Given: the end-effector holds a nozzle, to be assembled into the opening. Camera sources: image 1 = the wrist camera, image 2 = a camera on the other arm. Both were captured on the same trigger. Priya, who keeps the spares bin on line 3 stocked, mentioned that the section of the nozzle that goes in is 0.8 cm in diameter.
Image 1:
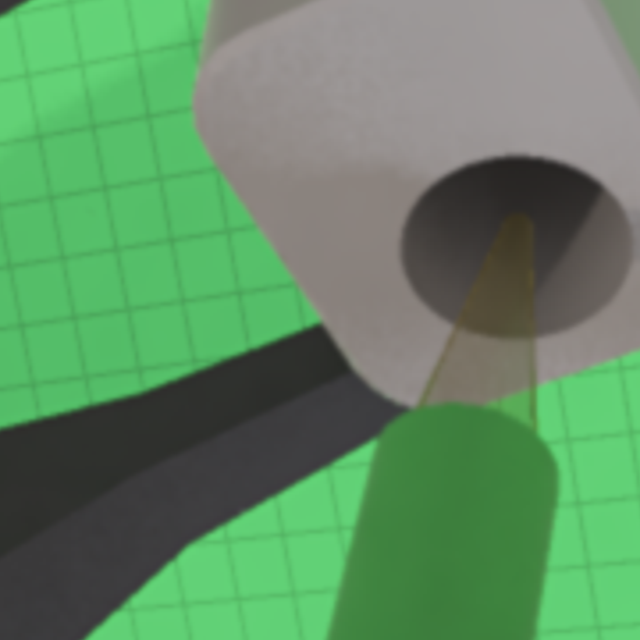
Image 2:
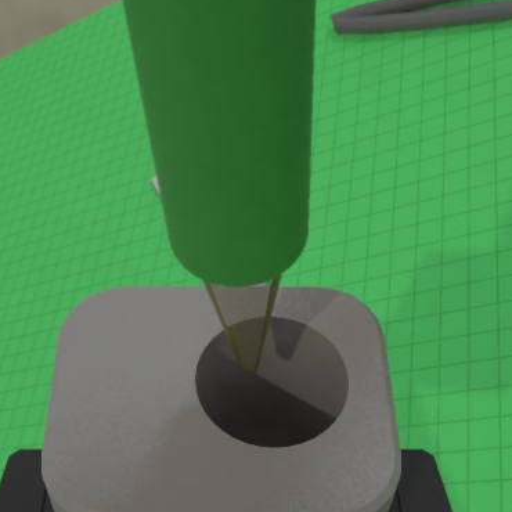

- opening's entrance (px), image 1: (516, 250)
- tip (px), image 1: (518, 222)
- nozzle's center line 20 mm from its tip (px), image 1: (473, 436)
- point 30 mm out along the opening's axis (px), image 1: (515, 596)
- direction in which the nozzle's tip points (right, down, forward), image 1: [0.19, -0.68, 0.70]
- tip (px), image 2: (249, 367)
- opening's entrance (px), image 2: (271, 378)
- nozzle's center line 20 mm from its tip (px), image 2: (240, 251)
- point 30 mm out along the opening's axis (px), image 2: (290, 148)
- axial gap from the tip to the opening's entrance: 0 mm
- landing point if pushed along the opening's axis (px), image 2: (249, 368)
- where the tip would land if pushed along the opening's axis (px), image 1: (518, 220)

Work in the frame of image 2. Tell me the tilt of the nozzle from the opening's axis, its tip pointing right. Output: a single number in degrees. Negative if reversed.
3.1

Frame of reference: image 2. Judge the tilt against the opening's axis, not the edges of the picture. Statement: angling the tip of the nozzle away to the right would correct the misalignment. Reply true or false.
false

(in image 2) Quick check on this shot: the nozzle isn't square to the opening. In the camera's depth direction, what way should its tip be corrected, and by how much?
Toward the camera, 6.4°

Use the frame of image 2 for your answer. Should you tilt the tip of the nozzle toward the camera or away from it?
toward

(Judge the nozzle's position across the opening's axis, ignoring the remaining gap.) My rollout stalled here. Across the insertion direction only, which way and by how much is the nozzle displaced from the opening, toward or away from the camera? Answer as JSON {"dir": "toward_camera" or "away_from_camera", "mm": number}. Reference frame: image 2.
{"dir": "away_from_camera", "mm": 1}

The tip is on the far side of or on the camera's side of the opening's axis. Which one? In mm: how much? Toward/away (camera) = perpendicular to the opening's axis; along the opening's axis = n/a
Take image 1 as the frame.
2 mm to the camera's side

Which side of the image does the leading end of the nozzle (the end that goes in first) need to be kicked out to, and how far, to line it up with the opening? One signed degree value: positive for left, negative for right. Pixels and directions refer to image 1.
7.1°

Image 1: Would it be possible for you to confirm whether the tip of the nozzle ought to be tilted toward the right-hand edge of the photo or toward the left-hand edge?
It ought to be tilted toward the left-hand edge.
